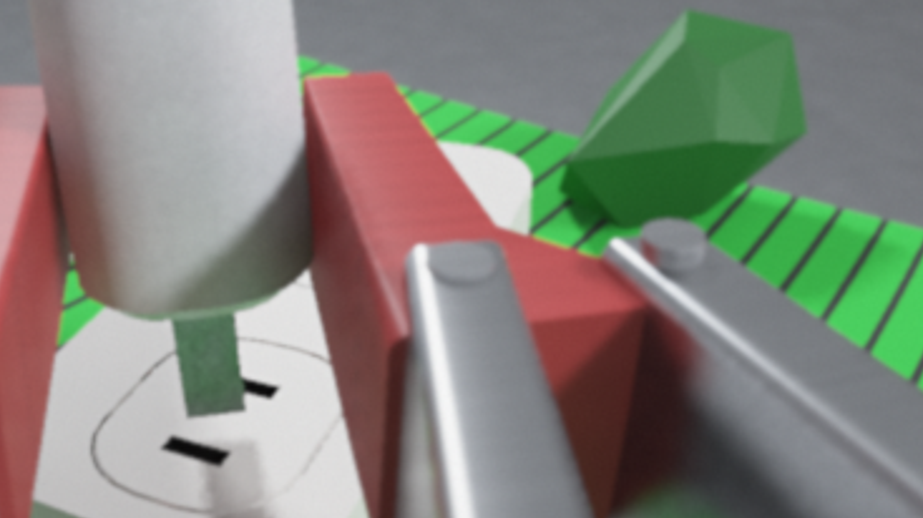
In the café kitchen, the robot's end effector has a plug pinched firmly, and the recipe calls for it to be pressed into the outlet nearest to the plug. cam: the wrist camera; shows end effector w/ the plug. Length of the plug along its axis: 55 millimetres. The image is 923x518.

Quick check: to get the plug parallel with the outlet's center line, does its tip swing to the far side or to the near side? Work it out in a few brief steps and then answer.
If it were straight, the plug would be seen about 52° from end-on
It's seen about 54° from end-on
Its rear end leans 54 - 52 = 2° to the far side, so its tip points to the near side
=> Far side
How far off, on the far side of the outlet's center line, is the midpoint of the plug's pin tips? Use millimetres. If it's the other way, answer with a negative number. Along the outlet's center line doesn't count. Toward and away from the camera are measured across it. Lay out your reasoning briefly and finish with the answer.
Tip at [214, 379], outlet at [222, 417]
Gap along the axis ≈ 6.6 mm
Pushed straight in, it lands at [218, 423]
Its miss has a component of 5.7 px to the near side
Scale that way ≈ 5.51 px/mm
Offset = 5.7 / 5.51 = 1.0 mm
=> -1.0
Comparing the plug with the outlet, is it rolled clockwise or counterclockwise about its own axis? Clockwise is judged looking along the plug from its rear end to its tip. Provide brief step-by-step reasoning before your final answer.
Across its tip, its midline runs from [185, 382] to [242, 375]
Matched to the outlet, that would run from [189, 373] to [239, 384]
So it's rolled about 31° counterclockwise
=> Counterclockwise
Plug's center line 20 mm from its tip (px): [192, 224]
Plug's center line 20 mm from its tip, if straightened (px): [199, 226]
